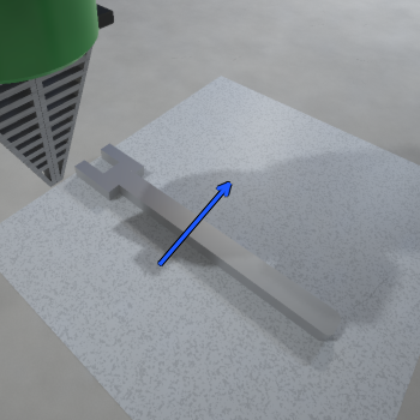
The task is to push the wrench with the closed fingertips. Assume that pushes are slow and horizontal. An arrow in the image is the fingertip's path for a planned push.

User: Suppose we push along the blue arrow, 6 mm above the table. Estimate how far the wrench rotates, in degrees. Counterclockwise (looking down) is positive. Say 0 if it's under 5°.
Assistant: 36
